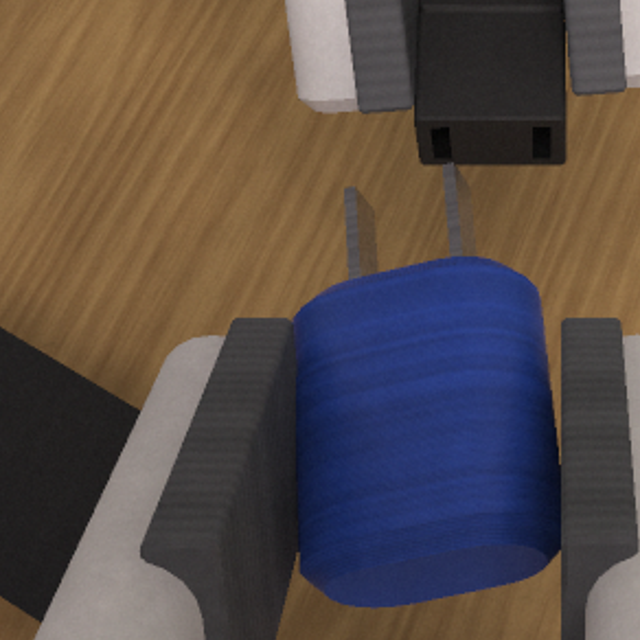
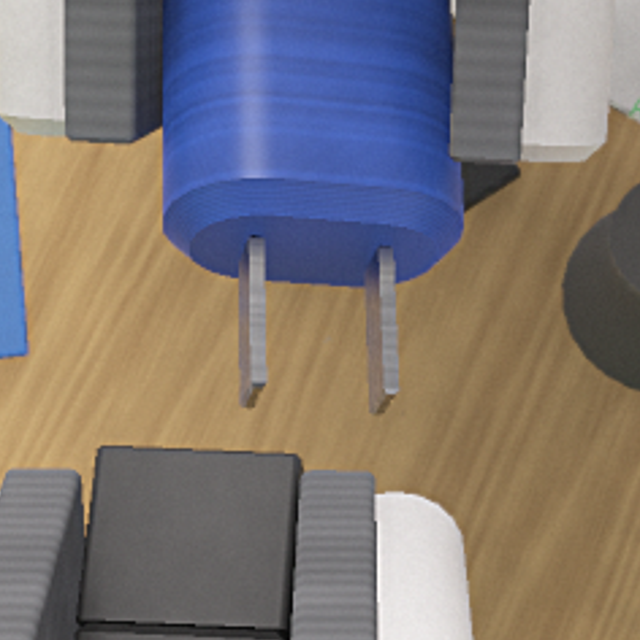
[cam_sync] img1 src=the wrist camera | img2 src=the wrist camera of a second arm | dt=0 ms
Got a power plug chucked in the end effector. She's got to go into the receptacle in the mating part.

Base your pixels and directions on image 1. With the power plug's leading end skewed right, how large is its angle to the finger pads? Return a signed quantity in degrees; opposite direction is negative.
-6

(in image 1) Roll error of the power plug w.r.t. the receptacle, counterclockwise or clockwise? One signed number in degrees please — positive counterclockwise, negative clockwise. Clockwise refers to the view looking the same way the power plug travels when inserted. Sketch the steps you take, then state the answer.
Across its leading end, its midline runs from [353, 198] to [461, 172]
Matched to the receptacle, that would run from [349, 190] to [464, 180]
So it's rolled about 16° counterclockwise
Answer: +16

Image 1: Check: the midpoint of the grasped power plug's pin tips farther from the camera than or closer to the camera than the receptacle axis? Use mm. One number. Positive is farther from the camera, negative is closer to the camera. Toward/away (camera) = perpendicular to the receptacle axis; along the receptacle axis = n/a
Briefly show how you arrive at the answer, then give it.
Image 1: leading end at [407, 185], receptacle at [491, 143]
Image 2: leading end at [319, 401], receptacle at [205, 467]
Let g be the gap along the axis, d the offset away from image 1's camera, and s the offset to the right in image 1
s ≈ -10.3 mm
In image 1 it looks 5.4 mm out along the axis: 0.83 g + 0.56 d + 0.02 s = 5.4
In image 2 it looks 7.3 mm out along the axis: 0.95 g - 0.31 d - 0.07 s = 7.3
Solving: g = 6.9 mm, d = -0.2 mm
Answer: -0.2

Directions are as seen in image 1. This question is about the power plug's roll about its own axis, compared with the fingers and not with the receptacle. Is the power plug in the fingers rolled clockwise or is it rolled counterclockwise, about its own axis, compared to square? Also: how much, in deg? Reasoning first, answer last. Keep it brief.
Across its leading end, its midline runs from [353, 198] to [461, 172]
Square in the fingers, that would run from [349, 190] to [464, 180]
So it's rolled about 16° counterclockwise
Answer: Counterclockwise, 16 degrees

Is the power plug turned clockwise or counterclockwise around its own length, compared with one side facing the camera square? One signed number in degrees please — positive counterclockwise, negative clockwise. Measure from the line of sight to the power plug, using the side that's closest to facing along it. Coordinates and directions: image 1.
+18

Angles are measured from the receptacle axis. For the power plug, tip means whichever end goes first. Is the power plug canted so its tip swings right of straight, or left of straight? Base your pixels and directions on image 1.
Left
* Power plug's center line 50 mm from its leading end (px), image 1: [436, 571]
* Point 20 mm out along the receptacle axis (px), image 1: [490, 281]
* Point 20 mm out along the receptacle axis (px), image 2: [224, 275]
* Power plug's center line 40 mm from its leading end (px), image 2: [309, 38]
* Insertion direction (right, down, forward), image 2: [-0.04, 0.94, -0.33]
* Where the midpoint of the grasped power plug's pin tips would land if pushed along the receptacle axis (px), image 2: [314, 469]
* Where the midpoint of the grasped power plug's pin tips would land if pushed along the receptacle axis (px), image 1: [409, 139]

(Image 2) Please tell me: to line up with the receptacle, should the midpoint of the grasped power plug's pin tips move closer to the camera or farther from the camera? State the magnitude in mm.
Farther, 2.2 mm

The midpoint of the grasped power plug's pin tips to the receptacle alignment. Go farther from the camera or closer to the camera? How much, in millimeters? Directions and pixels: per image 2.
Farther, 2.2 mm
